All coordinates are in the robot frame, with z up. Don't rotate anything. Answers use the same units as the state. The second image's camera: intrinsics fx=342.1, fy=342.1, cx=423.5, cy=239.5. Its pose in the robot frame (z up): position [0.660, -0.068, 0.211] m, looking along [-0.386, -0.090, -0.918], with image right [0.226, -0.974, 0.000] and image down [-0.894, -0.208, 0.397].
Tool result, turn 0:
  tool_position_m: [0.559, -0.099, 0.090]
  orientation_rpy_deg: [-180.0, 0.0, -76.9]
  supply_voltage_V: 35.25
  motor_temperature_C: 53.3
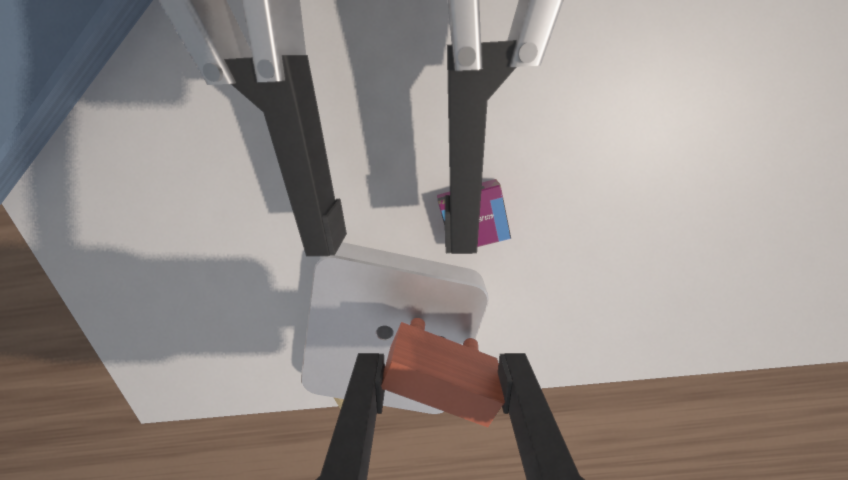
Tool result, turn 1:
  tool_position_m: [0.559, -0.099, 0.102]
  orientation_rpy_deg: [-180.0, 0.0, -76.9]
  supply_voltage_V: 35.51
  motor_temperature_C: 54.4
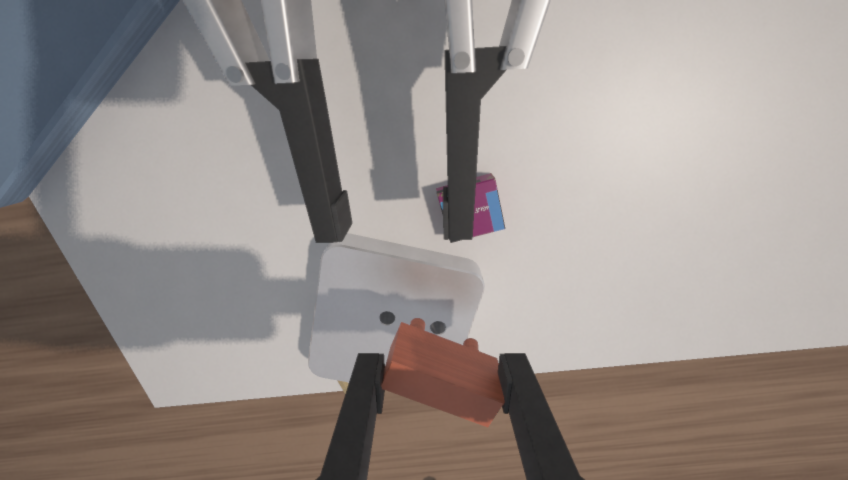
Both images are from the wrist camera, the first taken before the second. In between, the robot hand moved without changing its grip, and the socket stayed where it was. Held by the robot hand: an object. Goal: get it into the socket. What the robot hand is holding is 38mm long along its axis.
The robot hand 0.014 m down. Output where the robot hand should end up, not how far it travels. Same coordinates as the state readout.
[0.559, -0.099, 0.088]
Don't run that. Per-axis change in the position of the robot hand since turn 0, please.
[0.000, 0.000, 0.012]
